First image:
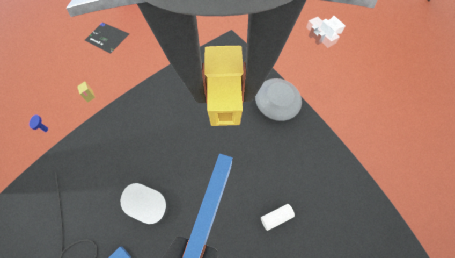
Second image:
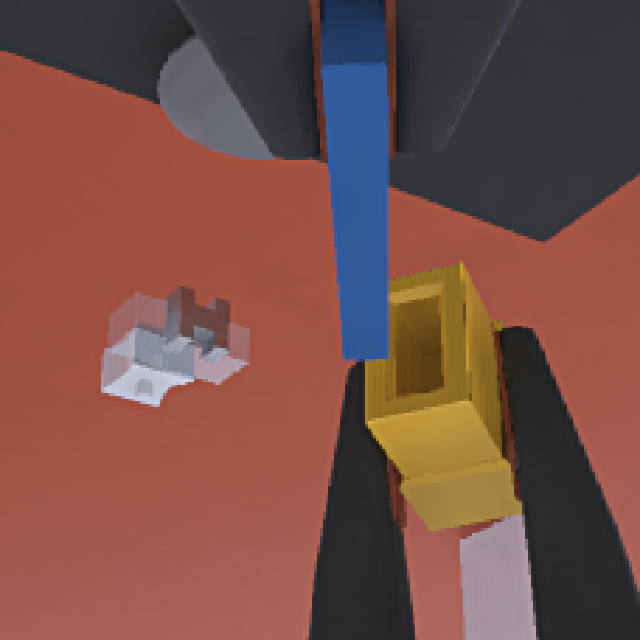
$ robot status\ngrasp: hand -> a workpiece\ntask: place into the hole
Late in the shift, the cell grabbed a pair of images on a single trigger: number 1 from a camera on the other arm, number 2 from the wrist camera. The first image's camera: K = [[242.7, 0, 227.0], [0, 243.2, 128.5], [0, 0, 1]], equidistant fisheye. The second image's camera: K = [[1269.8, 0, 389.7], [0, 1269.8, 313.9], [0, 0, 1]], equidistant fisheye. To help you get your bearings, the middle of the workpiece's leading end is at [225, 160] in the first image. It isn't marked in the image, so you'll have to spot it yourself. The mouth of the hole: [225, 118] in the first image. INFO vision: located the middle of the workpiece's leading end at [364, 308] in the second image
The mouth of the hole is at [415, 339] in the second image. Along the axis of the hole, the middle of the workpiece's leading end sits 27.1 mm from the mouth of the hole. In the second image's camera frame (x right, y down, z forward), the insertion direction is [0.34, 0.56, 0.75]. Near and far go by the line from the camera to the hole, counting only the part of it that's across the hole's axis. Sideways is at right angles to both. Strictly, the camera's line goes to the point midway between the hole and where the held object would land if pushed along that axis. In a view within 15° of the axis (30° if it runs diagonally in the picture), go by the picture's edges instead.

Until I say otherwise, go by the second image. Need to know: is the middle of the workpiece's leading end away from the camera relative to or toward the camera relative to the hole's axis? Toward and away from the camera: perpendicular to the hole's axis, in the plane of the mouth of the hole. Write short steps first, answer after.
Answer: The second image: tip at [364, 308], hole at [415, 339]
The first image: tip at [225, 160], hole at [225, 118]
Let g be the gap along the axis, d the offset away from the second image's camera, and s the offset to the right in the second image
s ≈ -4.5 mm
In the second image it looks 8.5 mm out along the axis: 0.64 g + 0.77 d + 0.01 s = 8.5
In the first image it looks 22.4 mm out along the axis: 0.96 g + 0.27 d + 0.12 s = 22.4
Solving: g = 27.1 mm, d = -11.4 mm
Final answer: Toward
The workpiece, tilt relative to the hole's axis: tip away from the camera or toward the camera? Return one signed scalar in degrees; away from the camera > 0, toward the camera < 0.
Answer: 17
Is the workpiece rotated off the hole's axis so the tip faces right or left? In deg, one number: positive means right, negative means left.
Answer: -14
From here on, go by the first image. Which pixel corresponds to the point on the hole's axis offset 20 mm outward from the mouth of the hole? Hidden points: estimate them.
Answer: [226, 151]
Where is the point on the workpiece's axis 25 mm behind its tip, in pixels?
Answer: [210, 204]
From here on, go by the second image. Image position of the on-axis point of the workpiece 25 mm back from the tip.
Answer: [360, 226]
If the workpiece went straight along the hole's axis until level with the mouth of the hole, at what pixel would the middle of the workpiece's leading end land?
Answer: [419, 395]
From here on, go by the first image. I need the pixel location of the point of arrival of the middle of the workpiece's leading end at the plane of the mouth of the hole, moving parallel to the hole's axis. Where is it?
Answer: [224, 112]
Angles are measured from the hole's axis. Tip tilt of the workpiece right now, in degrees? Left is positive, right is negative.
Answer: -19°
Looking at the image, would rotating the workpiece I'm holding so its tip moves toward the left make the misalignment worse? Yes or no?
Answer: No
